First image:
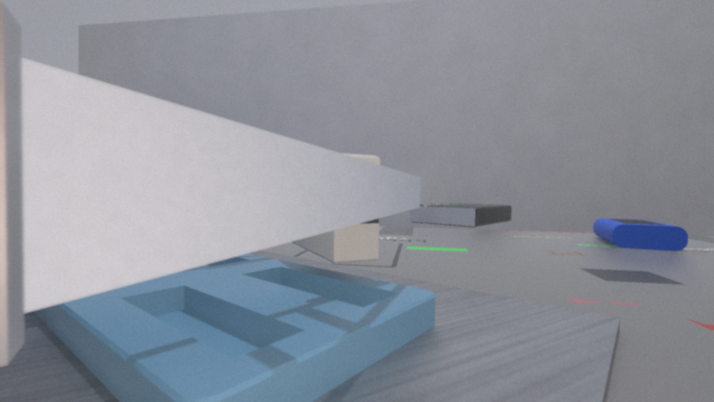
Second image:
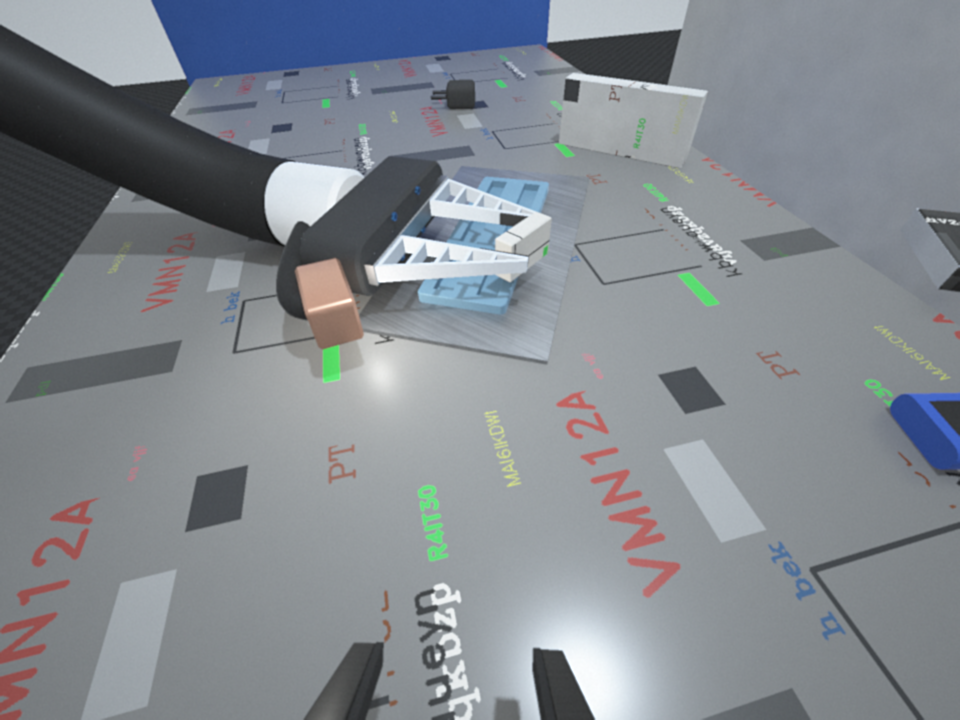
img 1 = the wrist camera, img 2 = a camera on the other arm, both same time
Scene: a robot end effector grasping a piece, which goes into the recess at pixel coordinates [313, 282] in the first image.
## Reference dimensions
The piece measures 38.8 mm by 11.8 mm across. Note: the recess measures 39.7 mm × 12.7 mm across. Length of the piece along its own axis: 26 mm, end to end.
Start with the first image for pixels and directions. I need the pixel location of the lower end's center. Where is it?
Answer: [327, 250]

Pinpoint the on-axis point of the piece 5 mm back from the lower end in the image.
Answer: [328, 233]

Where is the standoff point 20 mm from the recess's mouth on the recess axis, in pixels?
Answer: [314, 198]

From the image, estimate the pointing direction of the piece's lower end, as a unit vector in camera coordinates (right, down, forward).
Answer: [-0.02, 1.00, 0.02]

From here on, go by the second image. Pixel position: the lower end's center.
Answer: [522, 264]

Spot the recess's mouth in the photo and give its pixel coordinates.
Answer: [494, 276]

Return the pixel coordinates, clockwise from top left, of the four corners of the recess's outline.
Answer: [492, 257], [511, 260], [496, 298], [476, 294]

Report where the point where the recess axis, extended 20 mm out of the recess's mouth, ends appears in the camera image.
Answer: [494, 249]

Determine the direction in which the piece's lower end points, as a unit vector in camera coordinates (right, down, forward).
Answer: [0.03, 0.68, 0.74]

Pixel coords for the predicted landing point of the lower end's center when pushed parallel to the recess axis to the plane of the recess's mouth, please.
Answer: [521, 270]

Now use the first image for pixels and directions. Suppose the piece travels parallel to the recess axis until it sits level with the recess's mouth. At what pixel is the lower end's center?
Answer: [327, 266]

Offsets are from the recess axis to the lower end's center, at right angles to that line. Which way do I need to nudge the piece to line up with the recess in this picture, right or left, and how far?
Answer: Left, 3.6 mm

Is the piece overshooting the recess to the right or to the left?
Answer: right

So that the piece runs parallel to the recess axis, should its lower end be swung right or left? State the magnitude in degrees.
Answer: Right, 0.1°

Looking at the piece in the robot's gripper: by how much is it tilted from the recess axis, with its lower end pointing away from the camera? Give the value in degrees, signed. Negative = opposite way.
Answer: -0.2

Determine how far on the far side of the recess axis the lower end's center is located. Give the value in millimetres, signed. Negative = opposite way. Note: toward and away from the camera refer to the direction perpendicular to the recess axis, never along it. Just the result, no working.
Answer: 18.2

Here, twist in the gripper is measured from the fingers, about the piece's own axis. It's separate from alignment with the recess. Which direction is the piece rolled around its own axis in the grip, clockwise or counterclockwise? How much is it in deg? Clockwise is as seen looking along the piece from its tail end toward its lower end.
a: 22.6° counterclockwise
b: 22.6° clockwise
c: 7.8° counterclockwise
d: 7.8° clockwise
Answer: b

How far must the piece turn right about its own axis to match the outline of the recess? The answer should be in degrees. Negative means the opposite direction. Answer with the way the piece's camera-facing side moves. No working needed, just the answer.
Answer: 25.7

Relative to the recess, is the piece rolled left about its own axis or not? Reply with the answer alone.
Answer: Yes
